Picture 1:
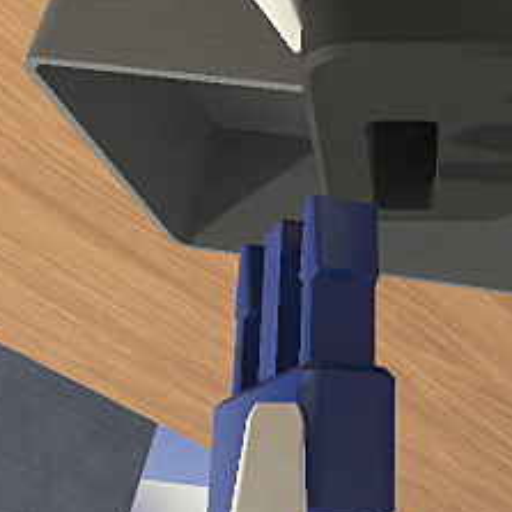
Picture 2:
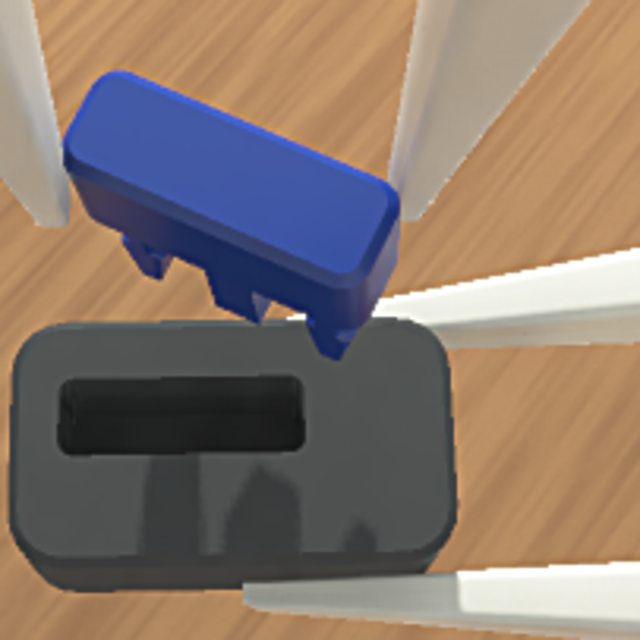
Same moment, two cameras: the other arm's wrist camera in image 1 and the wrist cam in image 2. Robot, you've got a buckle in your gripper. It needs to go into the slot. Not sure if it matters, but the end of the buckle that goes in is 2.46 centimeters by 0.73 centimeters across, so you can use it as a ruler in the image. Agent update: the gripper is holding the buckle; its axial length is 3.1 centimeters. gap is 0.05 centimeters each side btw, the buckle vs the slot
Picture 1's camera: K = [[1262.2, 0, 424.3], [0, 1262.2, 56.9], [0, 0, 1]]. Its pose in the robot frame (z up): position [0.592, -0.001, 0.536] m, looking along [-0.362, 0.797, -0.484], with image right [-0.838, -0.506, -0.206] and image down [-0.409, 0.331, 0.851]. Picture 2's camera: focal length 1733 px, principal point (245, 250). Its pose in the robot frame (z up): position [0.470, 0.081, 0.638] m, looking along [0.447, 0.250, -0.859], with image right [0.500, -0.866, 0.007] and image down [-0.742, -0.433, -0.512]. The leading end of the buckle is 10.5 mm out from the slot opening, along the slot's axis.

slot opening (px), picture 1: (404, 168)
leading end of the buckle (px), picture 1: (305, 228)
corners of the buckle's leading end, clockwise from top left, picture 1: (239, 248), (313, 194), (378, 204), (297, 256)
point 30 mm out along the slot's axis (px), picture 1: (401, 424)
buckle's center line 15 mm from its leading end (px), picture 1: (299, 366)
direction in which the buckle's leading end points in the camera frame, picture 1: [0.00, -0.91, 0.42]
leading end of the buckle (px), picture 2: (254, 285)
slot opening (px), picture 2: (181, 415)
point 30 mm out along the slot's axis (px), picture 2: (170, 334)
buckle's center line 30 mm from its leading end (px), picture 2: (227, 177)
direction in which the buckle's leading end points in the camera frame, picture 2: [0.08, 0.32, 0.94]
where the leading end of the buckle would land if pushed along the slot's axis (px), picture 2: (253, 315)
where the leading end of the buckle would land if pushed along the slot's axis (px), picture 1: (309, 140)
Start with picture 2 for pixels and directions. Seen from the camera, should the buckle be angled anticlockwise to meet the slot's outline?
Yes
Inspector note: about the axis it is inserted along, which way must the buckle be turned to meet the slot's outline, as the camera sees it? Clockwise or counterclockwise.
counterclockwise
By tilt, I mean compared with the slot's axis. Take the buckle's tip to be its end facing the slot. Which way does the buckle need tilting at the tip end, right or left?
Left
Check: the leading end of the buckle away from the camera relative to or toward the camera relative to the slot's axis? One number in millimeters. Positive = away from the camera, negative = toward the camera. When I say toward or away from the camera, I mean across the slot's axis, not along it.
10
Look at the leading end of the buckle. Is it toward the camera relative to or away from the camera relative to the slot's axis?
away
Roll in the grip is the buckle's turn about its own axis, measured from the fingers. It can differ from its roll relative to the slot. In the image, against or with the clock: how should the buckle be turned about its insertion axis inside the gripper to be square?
against the clock
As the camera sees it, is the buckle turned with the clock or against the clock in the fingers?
with
